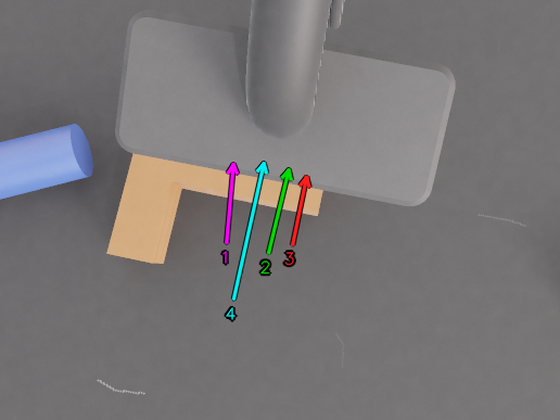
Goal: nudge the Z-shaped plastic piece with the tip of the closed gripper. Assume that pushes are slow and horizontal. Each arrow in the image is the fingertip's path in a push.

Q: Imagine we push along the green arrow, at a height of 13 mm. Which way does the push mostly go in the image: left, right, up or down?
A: up

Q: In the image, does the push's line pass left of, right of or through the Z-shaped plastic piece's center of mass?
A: Right of it

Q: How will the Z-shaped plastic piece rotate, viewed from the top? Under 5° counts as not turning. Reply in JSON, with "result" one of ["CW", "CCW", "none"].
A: {"result": "CCW"}
